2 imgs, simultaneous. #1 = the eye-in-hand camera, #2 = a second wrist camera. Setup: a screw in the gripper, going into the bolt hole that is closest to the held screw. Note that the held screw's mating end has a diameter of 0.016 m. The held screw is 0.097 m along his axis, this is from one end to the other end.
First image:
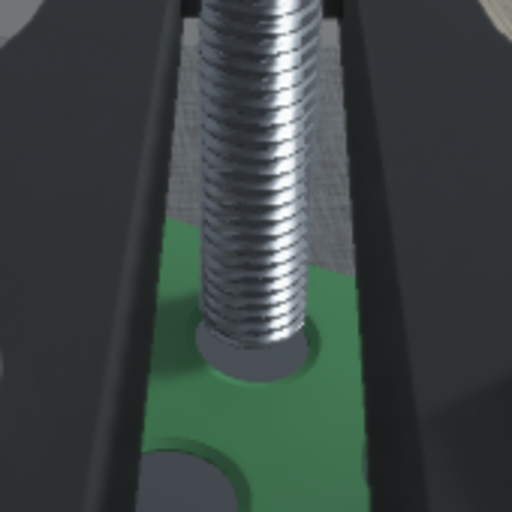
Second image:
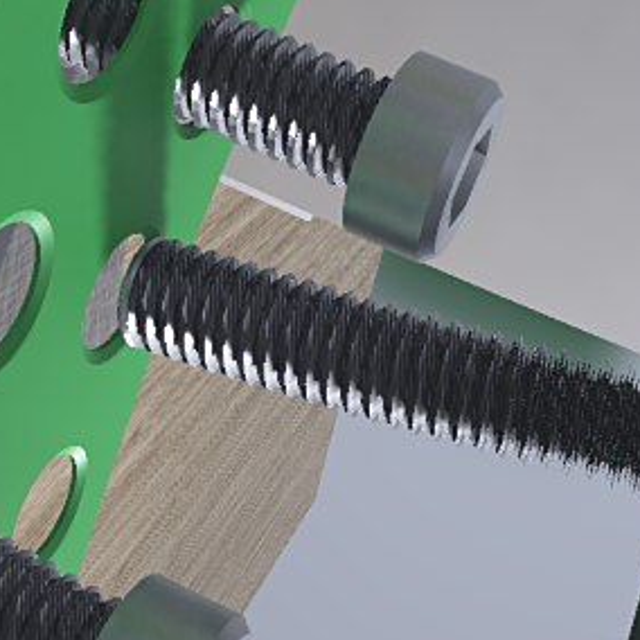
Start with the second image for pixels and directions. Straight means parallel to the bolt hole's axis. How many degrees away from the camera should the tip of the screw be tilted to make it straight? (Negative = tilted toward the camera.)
-2.9°

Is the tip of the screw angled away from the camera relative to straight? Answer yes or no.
yes

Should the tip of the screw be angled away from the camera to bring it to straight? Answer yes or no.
no

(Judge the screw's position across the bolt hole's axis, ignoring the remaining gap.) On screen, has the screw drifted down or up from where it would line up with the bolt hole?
Up

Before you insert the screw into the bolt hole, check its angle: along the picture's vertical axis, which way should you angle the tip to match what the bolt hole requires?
Up

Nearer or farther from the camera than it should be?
farther
